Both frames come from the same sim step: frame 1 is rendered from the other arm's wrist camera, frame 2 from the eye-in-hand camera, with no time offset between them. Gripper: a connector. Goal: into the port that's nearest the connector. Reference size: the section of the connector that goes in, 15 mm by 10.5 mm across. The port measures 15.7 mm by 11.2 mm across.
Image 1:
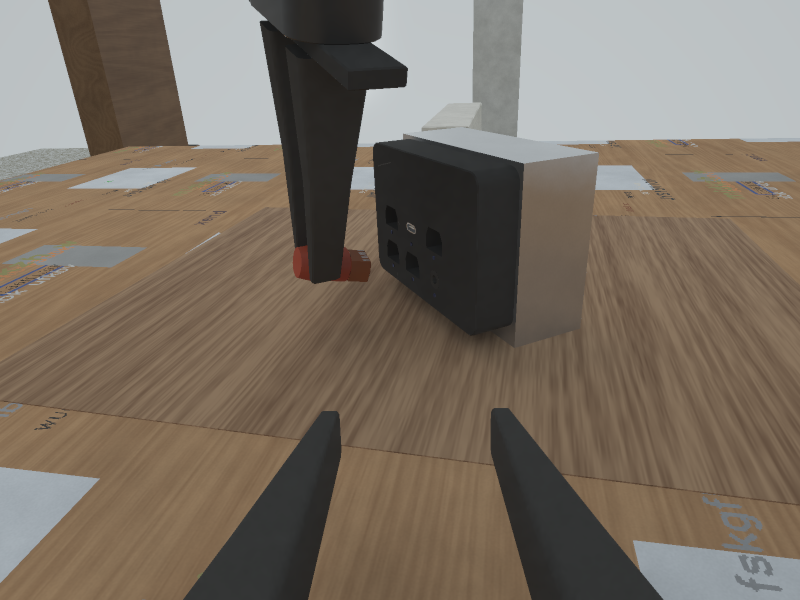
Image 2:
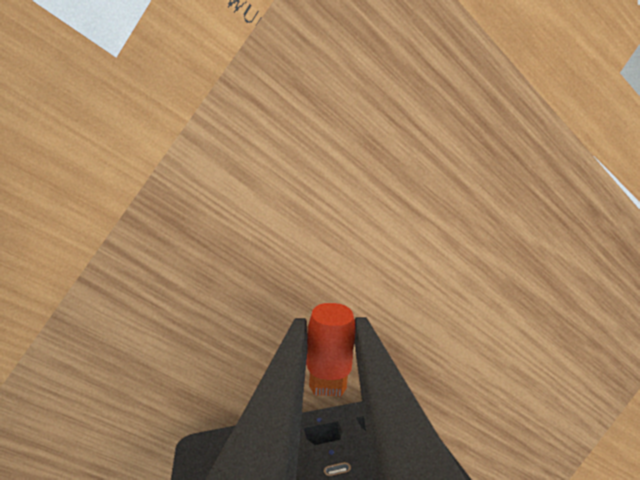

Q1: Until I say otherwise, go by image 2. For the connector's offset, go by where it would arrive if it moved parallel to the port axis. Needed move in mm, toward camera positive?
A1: -4.2 mm
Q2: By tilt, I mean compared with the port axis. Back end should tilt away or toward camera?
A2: away
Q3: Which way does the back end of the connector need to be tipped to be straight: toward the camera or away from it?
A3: The back end needs to be tipped away from the camera.
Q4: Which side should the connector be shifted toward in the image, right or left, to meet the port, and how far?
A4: Left, 2.0 mm
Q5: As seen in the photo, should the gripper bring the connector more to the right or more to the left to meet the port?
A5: It should bring it more to the left.
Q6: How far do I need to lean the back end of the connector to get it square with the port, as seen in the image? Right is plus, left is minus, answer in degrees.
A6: -4°
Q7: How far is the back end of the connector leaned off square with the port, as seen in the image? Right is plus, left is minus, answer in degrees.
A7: 4°
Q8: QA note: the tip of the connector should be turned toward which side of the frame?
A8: Right
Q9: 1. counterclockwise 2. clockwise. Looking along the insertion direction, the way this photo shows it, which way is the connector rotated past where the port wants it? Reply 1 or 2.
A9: 2
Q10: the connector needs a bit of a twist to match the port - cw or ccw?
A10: ccw
